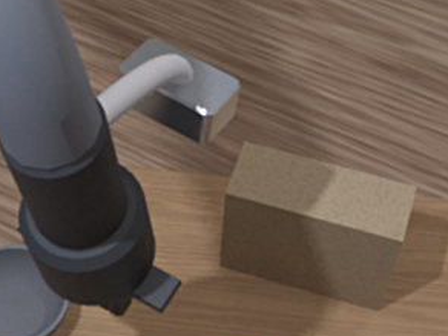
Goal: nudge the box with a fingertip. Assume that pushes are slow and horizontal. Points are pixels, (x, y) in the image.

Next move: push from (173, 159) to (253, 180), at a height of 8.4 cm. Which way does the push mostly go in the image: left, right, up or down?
right

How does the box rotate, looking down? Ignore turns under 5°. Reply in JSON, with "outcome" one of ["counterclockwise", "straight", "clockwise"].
{"outcome": "straight"}
